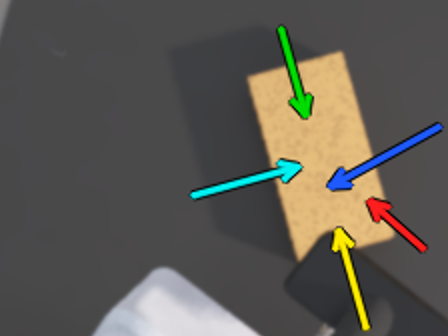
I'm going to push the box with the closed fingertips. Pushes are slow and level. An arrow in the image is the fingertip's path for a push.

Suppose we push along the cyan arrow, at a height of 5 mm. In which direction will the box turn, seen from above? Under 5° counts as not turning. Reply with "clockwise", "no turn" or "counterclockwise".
no turn
